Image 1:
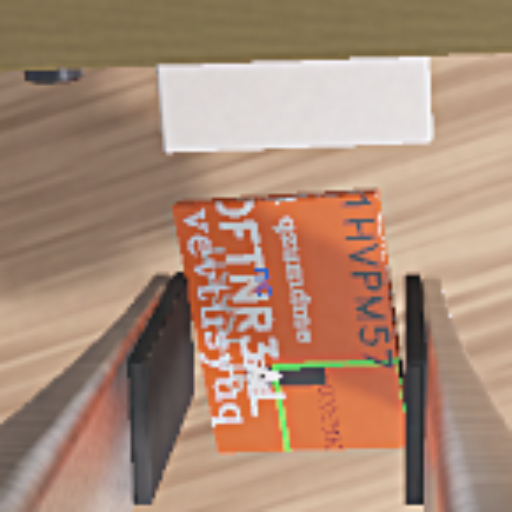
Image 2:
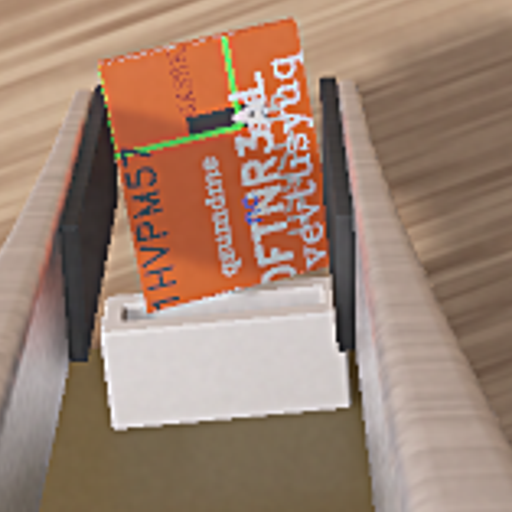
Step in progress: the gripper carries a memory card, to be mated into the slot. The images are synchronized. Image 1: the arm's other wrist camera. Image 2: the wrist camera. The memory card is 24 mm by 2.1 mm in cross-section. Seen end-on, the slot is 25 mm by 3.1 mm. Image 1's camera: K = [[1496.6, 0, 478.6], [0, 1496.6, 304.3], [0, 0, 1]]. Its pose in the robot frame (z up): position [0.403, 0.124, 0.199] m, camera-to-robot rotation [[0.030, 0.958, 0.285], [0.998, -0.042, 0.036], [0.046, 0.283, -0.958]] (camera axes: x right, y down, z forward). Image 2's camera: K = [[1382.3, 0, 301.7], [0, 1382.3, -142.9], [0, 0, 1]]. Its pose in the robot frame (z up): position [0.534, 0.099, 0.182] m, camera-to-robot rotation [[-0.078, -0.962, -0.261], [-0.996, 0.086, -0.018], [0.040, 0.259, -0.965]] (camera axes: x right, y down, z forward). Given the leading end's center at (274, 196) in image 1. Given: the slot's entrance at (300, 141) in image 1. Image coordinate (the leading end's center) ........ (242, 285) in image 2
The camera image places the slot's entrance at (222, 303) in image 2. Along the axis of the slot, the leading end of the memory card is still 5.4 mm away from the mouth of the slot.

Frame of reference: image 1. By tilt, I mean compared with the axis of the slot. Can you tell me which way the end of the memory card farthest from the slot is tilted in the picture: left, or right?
Right
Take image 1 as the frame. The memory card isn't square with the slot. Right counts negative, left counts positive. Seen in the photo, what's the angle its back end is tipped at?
-4.8°
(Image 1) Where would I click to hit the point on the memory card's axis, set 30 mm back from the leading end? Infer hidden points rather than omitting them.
(312, 432)
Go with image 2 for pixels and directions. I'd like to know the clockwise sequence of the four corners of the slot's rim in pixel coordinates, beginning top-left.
(125, 305), (319, 287), (321, 301), (123, 319)
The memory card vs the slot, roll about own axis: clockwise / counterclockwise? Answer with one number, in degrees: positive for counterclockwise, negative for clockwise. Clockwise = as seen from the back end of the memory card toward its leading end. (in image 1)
10.9
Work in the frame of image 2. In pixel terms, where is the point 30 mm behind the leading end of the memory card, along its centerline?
(200, 56)
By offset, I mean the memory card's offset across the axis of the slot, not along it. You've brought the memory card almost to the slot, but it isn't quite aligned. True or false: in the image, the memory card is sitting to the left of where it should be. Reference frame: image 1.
True
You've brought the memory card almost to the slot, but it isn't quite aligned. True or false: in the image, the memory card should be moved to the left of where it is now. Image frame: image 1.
False
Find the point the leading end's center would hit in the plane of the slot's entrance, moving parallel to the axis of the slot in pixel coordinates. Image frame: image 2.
(246, 323)
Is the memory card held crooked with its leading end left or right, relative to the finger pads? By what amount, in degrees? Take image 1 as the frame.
Left, 7.7°
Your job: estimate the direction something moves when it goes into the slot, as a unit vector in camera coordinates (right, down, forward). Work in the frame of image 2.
[0.08, 0.96, 0.26]
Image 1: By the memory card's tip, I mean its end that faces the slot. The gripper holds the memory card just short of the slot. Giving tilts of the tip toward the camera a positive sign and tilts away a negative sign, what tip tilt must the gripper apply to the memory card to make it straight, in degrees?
-3.8°
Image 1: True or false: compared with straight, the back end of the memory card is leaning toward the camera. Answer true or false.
false
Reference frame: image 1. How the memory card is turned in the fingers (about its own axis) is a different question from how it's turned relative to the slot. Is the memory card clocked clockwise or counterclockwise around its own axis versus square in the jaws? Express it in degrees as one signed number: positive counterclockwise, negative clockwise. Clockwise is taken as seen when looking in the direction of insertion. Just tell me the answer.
10.9
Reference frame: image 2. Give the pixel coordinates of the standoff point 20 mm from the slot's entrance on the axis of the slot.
(207, 161)
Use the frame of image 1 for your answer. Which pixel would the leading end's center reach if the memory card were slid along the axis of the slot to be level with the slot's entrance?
(271, 150)
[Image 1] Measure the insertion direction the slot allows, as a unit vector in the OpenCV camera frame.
[-0.03, -0.96, -0.29]
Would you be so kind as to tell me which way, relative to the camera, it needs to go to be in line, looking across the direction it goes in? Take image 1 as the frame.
Away from the camera
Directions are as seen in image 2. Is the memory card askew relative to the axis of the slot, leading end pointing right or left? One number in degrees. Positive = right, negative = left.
4.2
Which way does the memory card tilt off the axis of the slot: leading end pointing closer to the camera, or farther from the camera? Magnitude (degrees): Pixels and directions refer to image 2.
Closer, 4.5°
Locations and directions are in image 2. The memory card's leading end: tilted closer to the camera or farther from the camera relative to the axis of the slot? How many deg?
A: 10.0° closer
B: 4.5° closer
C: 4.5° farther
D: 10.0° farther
B
